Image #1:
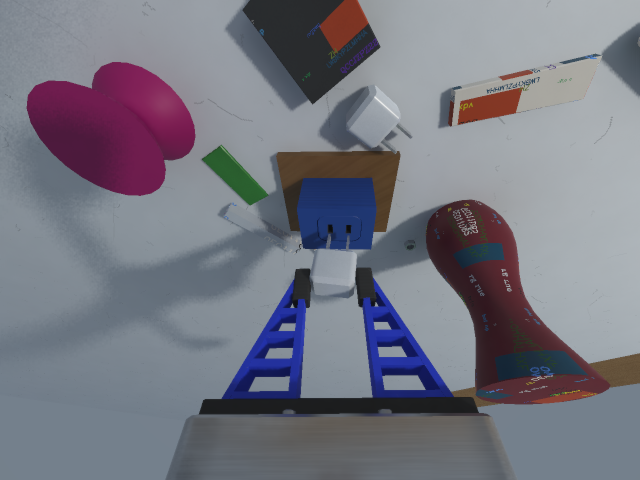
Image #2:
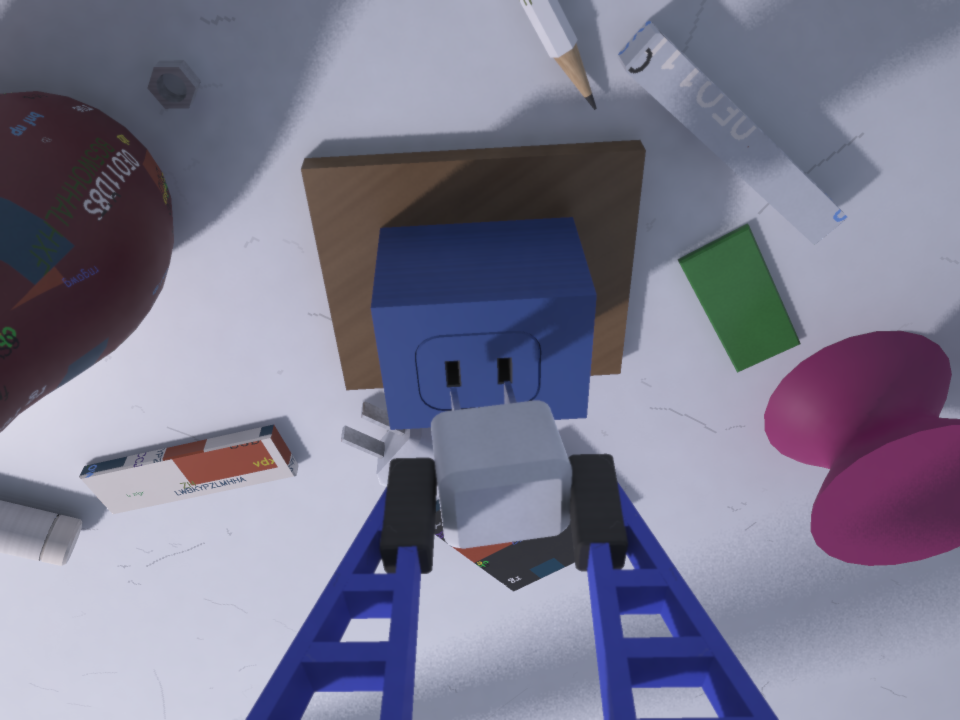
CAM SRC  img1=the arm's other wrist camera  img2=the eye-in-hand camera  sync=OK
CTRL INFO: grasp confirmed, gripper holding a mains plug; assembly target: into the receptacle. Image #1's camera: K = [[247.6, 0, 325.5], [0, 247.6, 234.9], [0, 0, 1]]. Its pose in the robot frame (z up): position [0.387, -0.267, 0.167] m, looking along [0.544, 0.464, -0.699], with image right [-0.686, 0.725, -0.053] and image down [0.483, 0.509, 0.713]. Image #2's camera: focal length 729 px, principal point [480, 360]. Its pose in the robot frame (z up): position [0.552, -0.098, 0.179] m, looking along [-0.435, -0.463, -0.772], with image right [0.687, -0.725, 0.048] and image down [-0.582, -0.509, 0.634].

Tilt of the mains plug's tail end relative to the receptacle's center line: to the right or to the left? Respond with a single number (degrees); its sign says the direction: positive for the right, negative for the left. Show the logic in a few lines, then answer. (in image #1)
Leading end at [339, 237]
30 mm back along its center line: [333, 276]
If it were straight, that would be at [338, 274]
The difference has a component of 4.8 px to the left
At about 1.69 px/mm, that's 4.8 / 1.69 = 2.8 mm
Its tail end leans asin(2.8 / 30) = 5° that way, so its leading end points to the right
Answer: -5
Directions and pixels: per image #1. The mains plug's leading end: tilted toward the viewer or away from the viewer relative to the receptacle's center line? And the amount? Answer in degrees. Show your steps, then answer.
If it were straight, the mains plug would be seen about 46° from end-on
It's seen about 52° from end-on
Its tail end leans 52 - 46 = 6° away from the viewer, so its leading end points toward the viewer
Answer: 6 deg toward
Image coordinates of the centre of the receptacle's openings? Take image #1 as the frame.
[339, 229]
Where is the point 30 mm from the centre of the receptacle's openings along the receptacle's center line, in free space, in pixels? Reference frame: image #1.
[338, 263]
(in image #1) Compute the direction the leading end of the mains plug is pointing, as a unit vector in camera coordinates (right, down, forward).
[0.14, -0.77, 0.62]
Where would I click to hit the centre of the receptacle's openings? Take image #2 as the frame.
[479, 372]
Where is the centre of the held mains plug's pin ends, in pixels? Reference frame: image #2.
[480, 394]
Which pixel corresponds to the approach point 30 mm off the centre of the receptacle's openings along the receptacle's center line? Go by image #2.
[485, 463]
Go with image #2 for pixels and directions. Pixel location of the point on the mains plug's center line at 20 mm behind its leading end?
[493, 449]
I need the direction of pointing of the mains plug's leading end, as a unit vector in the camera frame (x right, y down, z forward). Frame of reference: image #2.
[-0.14, -0.55, 0.82]
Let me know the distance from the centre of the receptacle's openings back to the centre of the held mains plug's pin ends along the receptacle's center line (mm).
8.0
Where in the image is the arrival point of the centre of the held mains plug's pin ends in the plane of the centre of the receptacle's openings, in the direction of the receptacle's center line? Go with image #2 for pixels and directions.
[479, 372]
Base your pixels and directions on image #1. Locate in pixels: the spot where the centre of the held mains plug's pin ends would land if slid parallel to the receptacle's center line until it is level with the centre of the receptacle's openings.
[339, 229]
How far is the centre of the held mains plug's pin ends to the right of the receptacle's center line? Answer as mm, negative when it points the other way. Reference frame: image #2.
0.0
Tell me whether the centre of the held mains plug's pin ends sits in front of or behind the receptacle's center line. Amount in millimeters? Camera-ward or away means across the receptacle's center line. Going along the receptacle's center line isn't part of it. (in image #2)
0.0 mm
